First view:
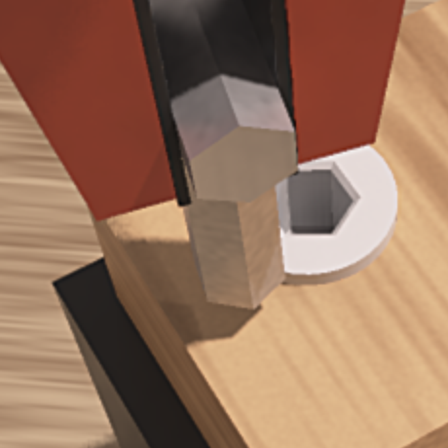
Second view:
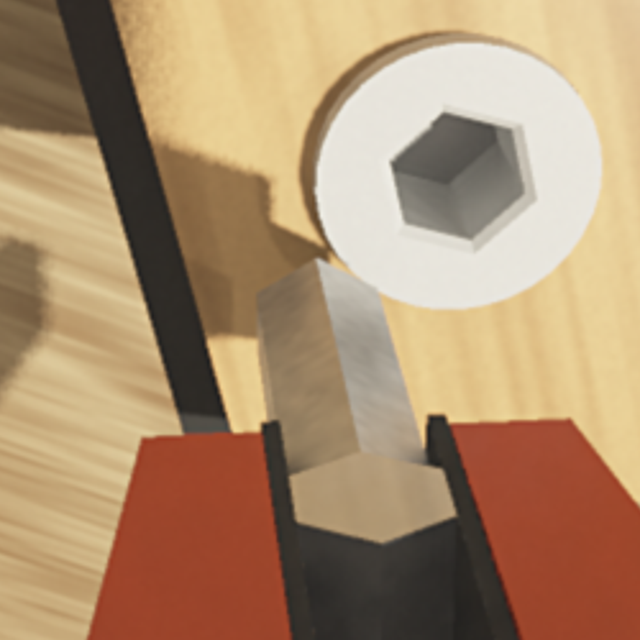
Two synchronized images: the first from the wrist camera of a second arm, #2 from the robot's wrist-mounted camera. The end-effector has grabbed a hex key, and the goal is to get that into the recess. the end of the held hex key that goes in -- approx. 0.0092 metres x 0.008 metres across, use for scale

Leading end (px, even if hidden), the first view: (240,274)
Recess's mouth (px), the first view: (308,198)
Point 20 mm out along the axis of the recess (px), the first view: (299,68)
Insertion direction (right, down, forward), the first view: [0.01, 0.43, 0.90]
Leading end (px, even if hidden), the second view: (316,318)
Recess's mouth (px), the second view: (458,180)
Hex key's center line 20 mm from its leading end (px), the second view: (347,465)
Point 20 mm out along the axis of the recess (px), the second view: (514,307)
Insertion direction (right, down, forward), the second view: [0.01, -0.42, 0.91]
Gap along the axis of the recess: 2.7 mm
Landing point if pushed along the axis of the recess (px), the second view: (312,301)
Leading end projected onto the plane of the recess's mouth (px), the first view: (242,288)
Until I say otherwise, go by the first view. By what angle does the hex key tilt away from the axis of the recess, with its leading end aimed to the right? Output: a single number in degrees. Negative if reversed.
0
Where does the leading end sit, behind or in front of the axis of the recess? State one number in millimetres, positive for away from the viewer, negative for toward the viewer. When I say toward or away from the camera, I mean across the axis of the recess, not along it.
-10.2
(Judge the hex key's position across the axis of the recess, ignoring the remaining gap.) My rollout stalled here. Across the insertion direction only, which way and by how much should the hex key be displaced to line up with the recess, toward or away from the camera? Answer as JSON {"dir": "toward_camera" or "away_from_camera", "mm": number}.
{"dir": "away_from_camera", "mm": 10.2}
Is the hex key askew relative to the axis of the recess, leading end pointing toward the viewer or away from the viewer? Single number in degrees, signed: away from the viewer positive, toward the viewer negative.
0
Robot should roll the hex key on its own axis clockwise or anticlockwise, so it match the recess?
anticlockwise
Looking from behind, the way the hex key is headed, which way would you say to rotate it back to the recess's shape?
Counterclockwise.
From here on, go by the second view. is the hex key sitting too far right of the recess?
no
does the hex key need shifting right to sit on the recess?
yes
